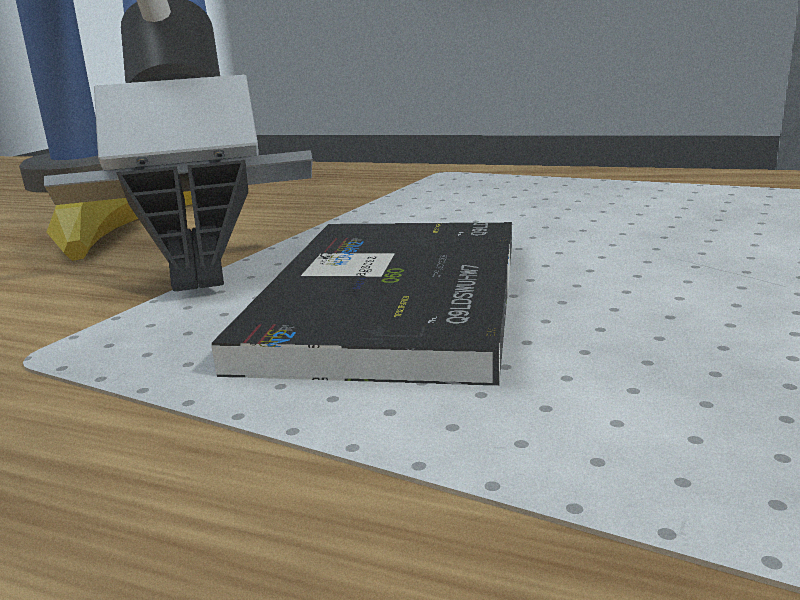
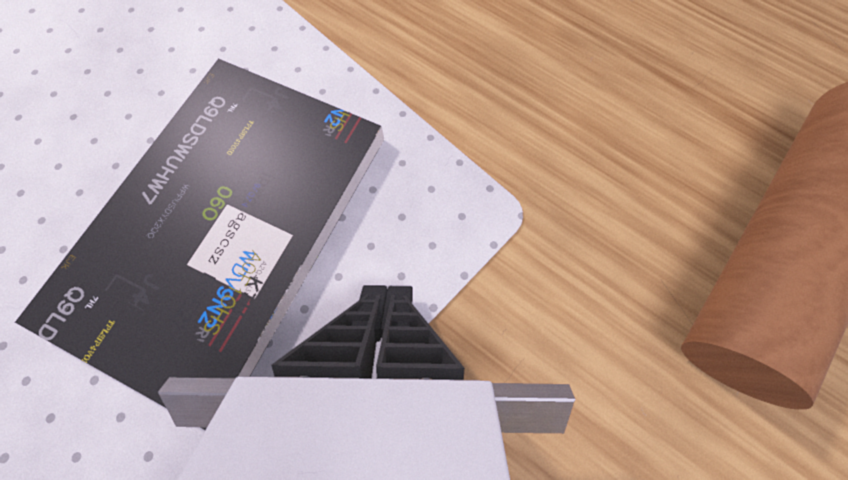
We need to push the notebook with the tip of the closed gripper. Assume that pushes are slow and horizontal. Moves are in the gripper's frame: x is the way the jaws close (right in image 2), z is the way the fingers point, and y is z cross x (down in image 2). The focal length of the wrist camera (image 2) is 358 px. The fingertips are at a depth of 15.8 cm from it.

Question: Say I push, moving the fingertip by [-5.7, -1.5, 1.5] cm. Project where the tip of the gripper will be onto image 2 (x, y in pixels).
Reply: [266, 244]

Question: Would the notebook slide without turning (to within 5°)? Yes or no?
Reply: Yes
